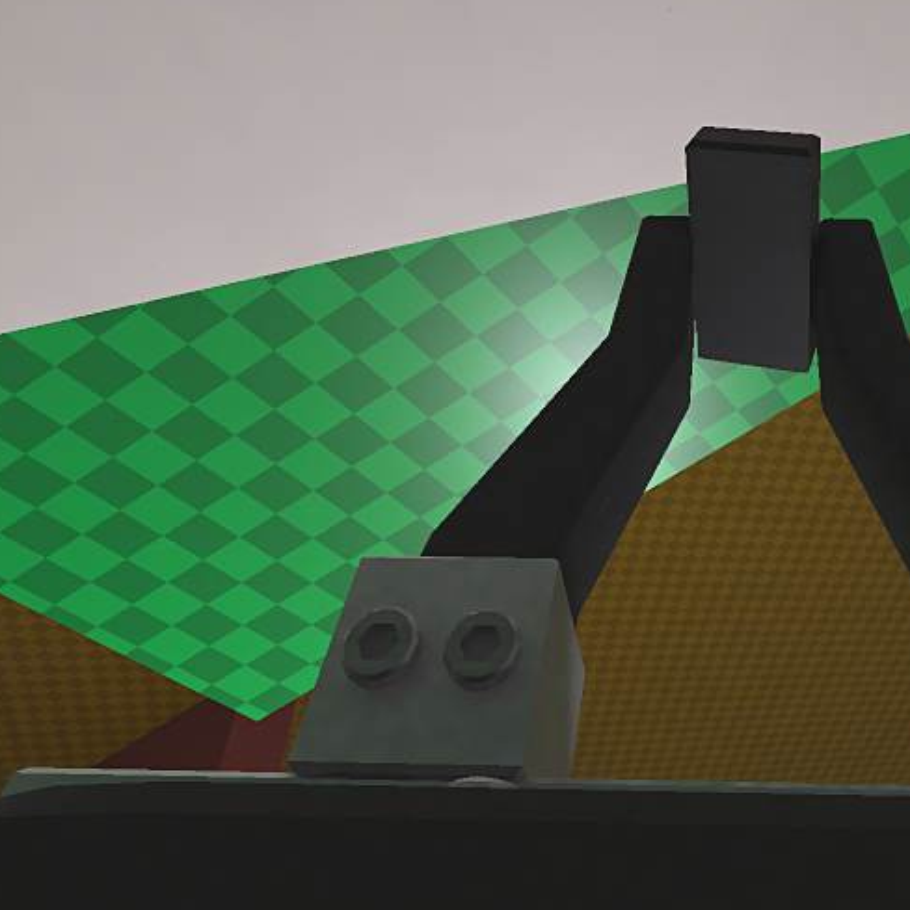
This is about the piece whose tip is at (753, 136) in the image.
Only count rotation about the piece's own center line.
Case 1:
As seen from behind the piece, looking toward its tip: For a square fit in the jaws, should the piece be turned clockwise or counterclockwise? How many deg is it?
Clockwise, 15°
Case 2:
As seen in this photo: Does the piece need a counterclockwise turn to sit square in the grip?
Yes
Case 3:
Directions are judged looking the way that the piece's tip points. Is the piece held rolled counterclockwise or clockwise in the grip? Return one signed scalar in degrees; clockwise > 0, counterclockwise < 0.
-15
